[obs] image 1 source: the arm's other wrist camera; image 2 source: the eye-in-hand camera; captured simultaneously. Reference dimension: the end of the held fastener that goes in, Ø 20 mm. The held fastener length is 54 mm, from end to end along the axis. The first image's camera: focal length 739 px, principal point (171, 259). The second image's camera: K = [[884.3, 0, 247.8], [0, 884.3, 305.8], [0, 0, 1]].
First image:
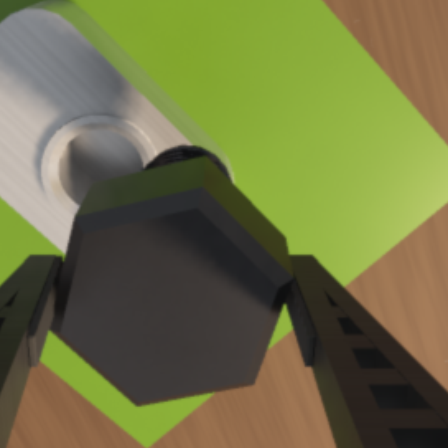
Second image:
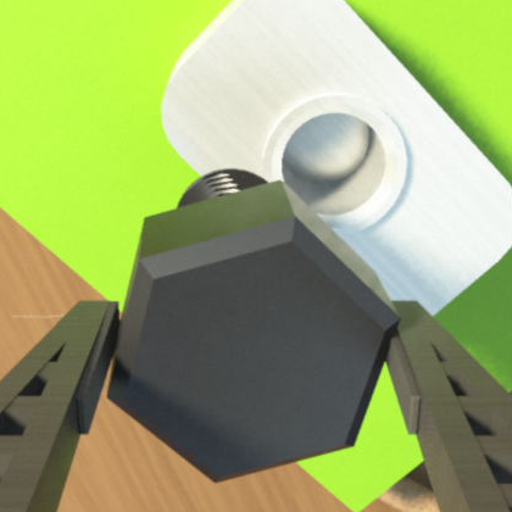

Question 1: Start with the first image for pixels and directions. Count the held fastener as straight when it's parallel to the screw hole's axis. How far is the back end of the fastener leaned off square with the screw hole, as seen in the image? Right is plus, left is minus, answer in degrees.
-3°
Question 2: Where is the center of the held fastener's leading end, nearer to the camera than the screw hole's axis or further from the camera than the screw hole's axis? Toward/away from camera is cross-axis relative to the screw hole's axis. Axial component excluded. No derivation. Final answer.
Nearer
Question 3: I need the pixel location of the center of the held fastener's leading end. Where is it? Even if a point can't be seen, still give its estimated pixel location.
(186, 190)
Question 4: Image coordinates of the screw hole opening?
(100, 174)
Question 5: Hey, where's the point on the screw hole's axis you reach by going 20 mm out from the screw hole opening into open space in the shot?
(90, 201)
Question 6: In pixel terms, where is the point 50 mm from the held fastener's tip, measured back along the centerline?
(168, 298)
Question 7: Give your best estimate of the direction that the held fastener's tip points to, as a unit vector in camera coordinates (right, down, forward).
[0.07, -0.39, 0.92]
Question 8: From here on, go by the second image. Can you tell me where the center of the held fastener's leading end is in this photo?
(230, 222)
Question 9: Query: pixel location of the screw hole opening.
(334, 167)
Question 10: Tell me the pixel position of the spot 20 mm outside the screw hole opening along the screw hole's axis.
(346, 196)
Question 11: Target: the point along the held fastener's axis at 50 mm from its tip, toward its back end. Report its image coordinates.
(251, 350)
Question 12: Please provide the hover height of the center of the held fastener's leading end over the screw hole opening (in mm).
23.0 mm
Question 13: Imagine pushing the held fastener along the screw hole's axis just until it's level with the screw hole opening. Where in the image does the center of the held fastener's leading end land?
(230, 185)
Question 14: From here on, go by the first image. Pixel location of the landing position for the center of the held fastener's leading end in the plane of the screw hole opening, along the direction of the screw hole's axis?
(185, 160)
